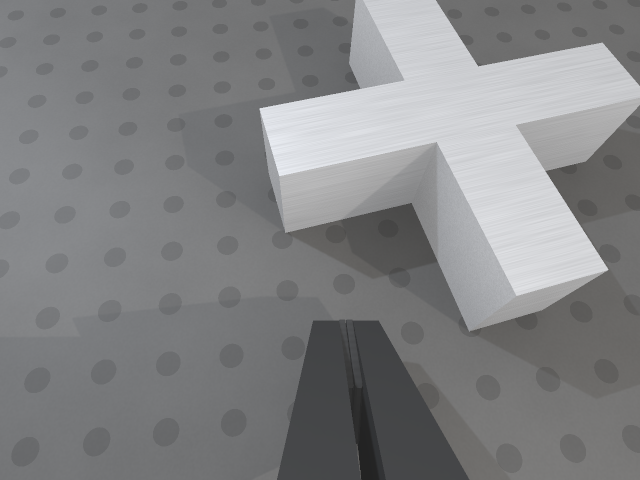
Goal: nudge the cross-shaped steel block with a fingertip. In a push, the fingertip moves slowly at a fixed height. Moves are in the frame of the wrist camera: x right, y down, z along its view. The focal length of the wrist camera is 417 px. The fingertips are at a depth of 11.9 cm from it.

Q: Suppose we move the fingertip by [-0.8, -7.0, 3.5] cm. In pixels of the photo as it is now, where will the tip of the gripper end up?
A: [318, 133]

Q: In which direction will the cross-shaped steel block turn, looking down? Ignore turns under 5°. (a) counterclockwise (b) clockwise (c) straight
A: b

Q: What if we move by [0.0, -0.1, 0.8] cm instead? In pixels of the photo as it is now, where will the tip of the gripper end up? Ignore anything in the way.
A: [342, 336]

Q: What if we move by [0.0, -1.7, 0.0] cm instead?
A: [344, 284]

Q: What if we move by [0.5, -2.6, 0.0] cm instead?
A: [361, 253]
